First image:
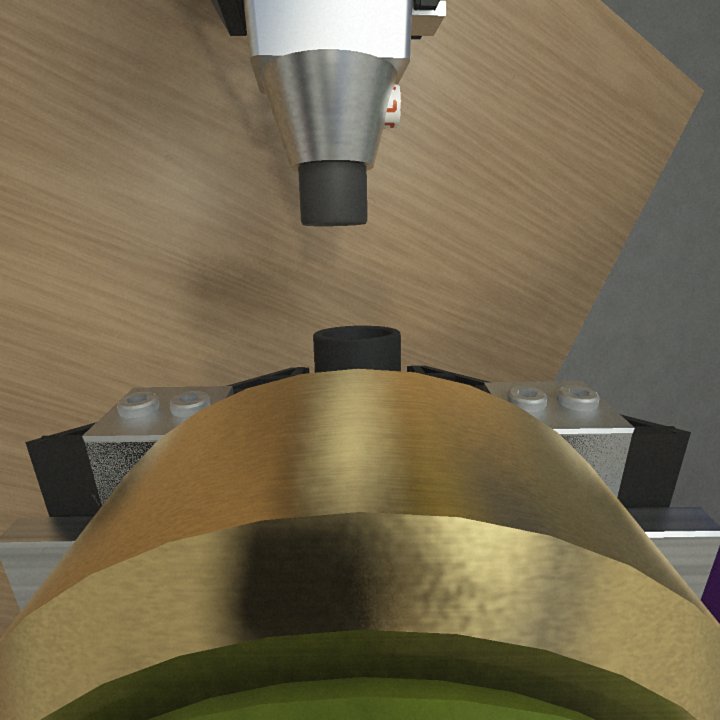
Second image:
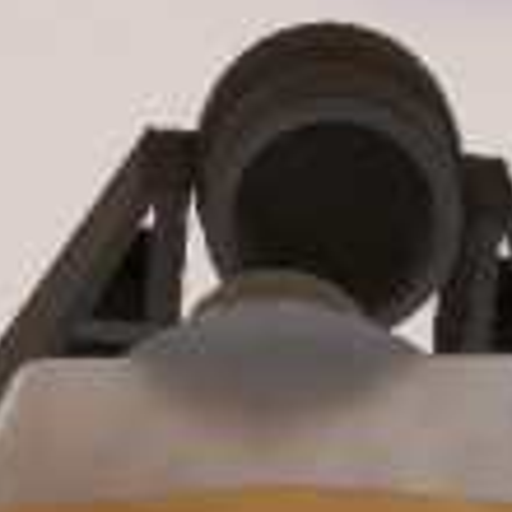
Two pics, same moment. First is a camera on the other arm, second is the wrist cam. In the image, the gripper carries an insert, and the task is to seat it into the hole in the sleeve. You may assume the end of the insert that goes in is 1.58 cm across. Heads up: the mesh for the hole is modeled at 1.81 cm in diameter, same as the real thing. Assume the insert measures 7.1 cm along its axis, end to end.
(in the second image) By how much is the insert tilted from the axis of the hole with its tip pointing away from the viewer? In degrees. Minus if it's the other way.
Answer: 0.0
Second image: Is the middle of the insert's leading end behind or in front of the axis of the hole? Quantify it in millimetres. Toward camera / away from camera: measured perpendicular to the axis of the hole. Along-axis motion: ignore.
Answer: 3 mm behind
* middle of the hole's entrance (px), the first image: (356, 332)
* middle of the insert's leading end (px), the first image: (334, 224)
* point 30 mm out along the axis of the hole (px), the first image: (353, 211)
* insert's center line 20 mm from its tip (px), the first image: (331, 133)
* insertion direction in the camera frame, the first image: [0.02, 0.97, 0.23]
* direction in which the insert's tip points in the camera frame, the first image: [0.02, 0.97, 0.23]
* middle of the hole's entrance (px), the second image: (332, 222)
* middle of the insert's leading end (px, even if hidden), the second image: (275, 365)
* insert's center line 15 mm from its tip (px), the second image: (276, 437)
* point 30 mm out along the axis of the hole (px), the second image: (342, 333)
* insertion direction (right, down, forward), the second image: [0.00, -0.38, 0.93]
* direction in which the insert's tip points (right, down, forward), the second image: [0.00, -0.38, 0.93]
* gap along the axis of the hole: 27 mm
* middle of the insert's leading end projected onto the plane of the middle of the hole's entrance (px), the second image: (275, 263)
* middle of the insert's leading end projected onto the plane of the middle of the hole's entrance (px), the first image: (338, 335)
